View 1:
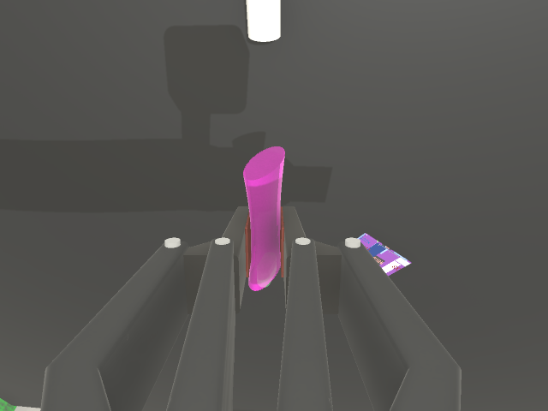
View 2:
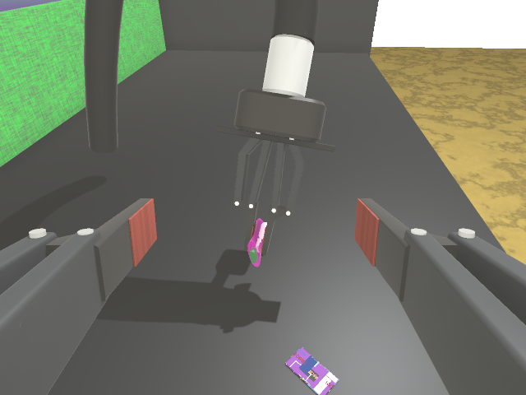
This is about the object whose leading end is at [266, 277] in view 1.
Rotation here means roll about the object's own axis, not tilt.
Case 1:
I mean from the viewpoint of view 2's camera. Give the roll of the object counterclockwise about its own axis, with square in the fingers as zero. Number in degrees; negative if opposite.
19
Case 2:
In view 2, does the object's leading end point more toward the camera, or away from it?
toward
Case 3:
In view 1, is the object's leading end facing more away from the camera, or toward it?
away
